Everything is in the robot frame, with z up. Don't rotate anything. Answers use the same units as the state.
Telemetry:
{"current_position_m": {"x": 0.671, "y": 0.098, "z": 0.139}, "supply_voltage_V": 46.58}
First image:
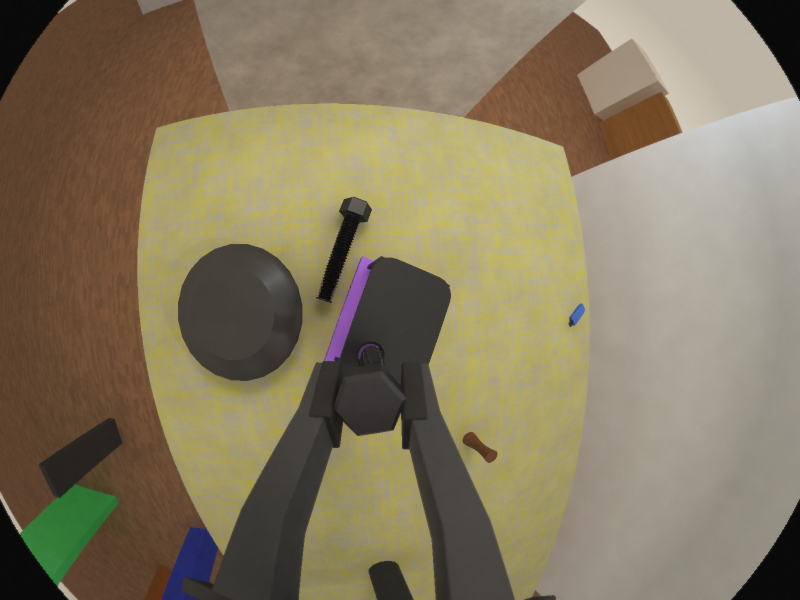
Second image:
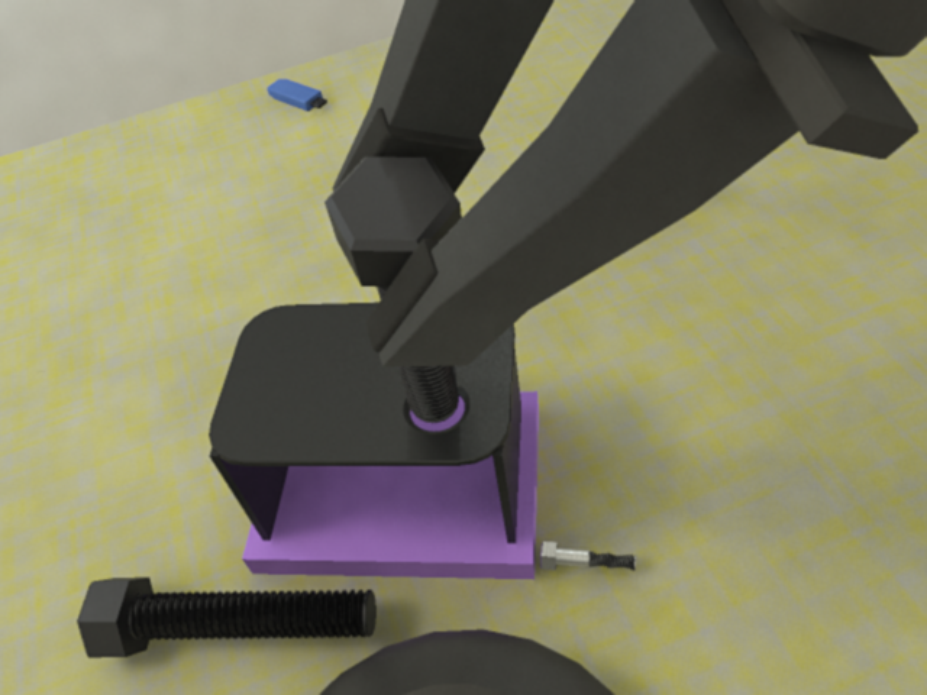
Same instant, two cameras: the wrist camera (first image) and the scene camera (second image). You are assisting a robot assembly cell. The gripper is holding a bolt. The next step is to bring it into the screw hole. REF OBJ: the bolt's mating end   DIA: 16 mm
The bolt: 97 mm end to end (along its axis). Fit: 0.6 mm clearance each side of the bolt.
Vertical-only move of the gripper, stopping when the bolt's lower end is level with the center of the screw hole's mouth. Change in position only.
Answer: {"x": 0.000, "y": 0.000, "z": -0.002}
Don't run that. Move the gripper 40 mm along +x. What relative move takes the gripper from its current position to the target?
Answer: {"x": 0.040, "y": 0.000, "z": 0.000}
